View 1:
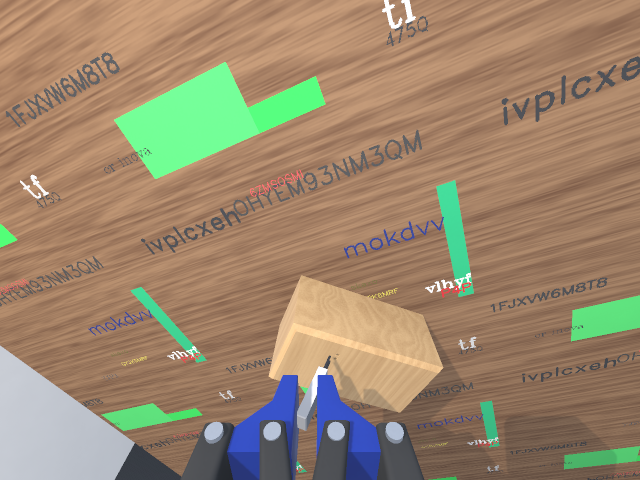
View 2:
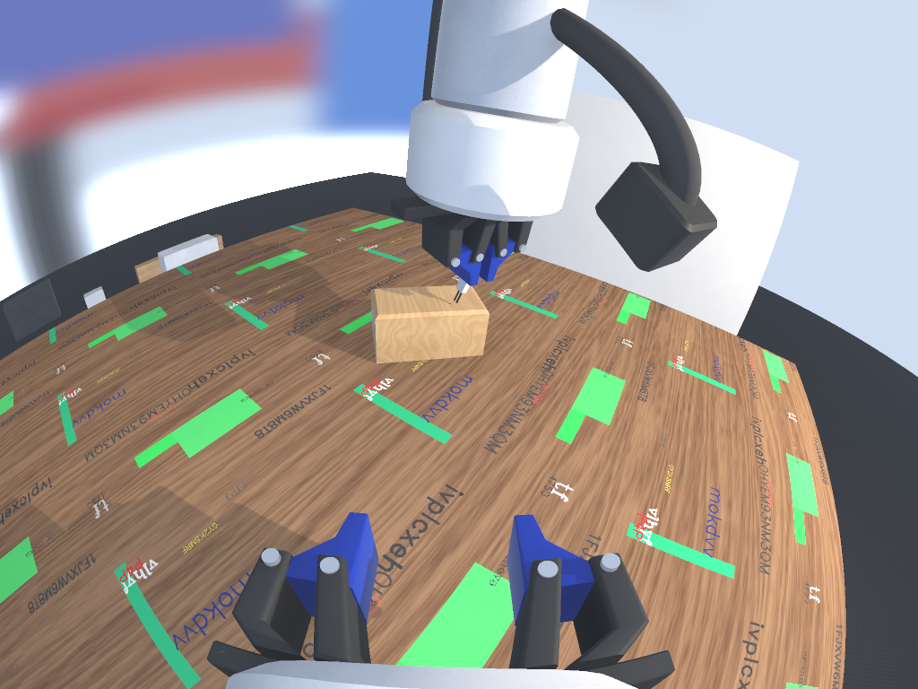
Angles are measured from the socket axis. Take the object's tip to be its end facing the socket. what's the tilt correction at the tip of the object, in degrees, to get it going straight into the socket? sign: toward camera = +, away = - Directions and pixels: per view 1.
+8°

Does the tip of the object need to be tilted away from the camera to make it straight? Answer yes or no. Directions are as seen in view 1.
no

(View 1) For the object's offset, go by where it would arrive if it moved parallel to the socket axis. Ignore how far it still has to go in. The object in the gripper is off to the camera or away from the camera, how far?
To the camera, 1.2 mm.

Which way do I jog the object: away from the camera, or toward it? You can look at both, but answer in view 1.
away

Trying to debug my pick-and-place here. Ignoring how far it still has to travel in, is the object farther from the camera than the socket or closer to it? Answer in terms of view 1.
Closer

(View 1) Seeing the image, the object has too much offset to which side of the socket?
The left

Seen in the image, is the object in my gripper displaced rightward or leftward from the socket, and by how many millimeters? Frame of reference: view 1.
Leftward, 2.8 mm

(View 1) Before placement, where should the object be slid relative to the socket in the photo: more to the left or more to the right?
It should be slid more to the right.

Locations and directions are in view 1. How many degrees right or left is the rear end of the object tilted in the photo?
18° left.

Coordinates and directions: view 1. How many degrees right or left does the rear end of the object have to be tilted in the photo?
18° right.

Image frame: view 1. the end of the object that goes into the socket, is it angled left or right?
right
